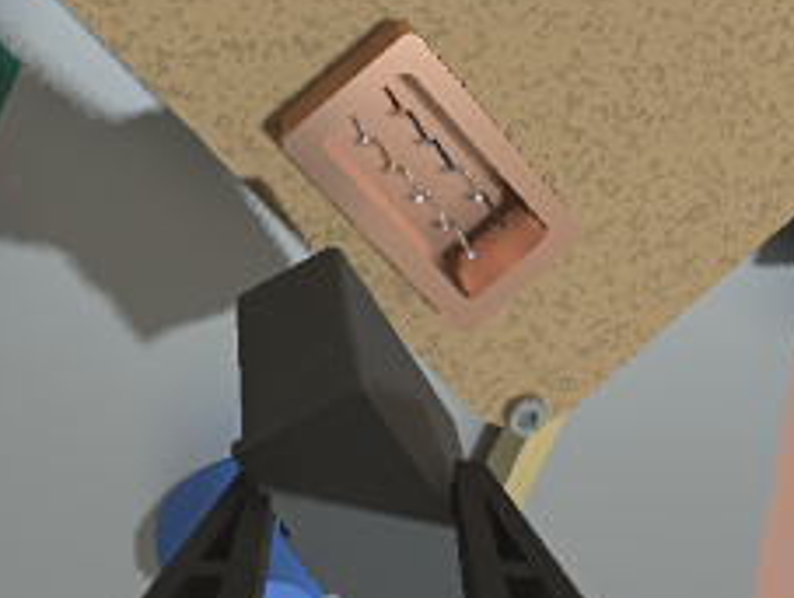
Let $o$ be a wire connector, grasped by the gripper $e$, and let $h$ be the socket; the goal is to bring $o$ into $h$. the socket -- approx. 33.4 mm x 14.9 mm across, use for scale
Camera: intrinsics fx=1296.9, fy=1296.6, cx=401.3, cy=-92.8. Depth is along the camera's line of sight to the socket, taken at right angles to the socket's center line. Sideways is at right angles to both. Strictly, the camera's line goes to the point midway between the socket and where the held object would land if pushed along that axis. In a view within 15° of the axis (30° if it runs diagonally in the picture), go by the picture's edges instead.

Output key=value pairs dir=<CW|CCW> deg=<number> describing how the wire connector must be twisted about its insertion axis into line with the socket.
dir=CCW deg=10
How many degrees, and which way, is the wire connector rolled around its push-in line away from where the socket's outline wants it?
10° clockwise.
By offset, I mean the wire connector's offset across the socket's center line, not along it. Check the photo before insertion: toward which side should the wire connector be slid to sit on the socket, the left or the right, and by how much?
The right, 20.0 mm
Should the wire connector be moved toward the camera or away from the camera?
toward the camera
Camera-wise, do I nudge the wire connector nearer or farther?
nearer
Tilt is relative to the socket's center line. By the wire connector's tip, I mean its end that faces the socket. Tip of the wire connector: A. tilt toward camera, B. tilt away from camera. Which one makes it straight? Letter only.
B
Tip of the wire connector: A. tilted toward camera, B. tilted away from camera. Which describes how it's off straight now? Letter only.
A
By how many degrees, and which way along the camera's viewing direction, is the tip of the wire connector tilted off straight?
2° toward the camera
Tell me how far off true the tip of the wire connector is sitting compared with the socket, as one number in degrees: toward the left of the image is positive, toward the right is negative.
-7°
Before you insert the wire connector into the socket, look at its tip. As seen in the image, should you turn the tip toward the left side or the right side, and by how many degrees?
The left side, 7 degrees
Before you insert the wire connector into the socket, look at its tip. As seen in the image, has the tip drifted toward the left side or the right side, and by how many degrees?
The right side, 7 degrees
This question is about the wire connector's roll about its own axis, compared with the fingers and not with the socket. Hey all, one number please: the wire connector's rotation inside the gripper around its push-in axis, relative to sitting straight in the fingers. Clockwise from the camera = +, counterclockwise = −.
-29°
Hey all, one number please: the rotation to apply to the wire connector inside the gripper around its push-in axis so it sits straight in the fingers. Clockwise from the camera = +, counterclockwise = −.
29°
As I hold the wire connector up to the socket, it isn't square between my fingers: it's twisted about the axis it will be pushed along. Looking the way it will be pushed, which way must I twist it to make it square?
Clockwise
